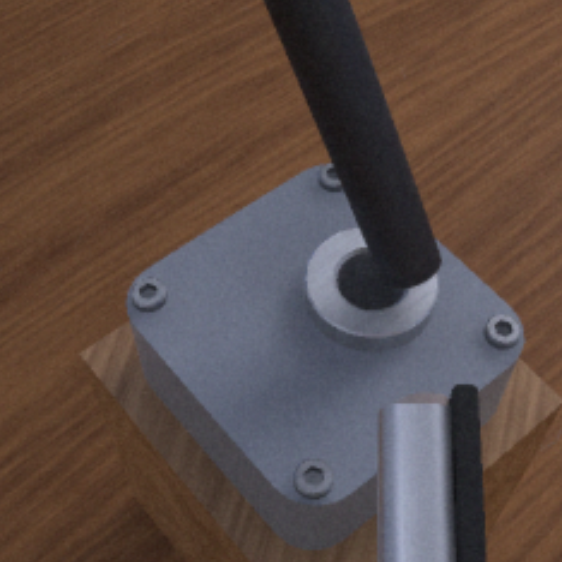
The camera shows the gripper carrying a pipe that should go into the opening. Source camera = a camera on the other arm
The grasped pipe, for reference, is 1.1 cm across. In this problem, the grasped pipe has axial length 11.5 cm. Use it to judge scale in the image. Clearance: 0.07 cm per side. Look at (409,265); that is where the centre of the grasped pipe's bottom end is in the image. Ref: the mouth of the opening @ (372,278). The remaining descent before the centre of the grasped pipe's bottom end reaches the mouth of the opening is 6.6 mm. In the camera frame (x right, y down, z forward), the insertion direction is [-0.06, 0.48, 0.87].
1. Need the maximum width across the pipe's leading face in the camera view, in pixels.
65
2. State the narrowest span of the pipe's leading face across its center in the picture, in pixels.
41
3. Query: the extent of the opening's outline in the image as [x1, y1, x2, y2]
[336, 250, 406, 307]
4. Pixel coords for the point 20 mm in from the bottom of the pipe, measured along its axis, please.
(374,173)
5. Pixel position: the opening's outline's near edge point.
(366,307)
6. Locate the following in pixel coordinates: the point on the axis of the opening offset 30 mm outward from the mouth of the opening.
(387,163)
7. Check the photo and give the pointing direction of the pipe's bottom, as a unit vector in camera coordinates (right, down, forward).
[0.31, 0.64, 0.70]
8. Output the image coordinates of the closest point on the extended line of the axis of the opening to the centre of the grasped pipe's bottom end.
(375,256)
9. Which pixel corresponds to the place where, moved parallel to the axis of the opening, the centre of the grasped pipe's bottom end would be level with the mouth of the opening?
(405,287)
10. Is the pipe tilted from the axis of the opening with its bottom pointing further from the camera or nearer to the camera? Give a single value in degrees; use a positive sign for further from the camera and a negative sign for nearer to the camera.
-10
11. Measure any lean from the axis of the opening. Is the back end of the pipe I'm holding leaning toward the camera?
No.
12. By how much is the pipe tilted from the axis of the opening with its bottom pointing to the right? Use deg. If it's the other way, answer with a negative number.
23
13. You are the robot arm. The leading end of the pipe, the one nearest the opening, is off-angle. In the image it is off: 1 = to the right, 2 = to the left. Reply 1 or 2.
1
